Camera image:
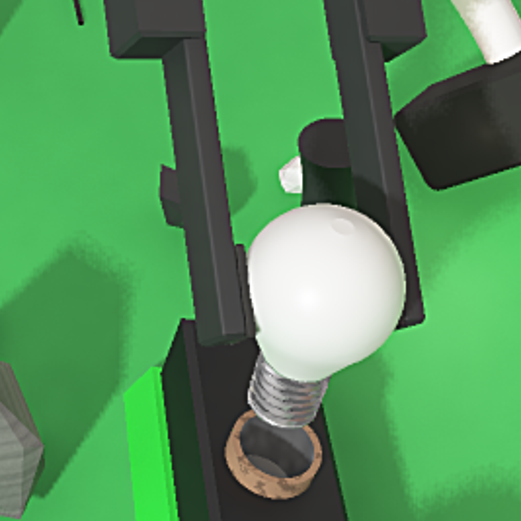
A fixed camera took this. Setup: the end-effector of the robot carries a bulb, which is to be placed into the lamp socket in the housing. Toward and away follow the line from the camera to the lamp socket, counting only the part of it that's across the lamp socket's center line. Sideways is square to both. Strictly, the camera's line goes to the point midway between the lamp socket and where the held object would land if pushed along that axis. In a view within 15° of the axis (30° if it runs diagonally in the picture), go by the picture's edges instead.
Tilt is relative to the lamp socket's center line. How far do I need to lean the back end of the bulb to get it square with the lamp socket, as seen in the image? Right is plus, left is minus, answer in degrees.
5°
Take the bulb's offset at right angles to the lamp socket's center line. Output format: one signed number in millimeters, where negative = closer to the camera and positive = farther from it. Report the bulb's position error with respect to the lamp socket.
3.0
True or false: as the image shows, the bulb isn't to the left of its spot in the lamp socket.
False
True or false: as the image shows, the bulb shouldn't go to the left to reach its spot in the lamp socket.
True
